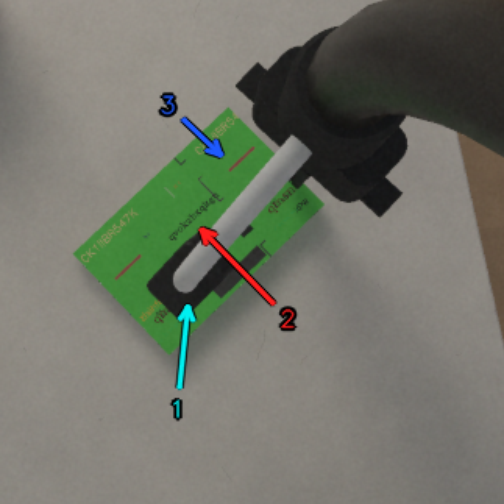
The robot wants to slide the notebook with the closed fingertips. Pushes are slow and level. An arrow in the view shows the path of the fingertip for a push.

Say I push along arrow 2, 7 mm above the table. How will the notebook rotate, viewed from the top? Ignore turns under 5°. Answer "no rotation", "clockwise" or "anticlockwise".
no rotation
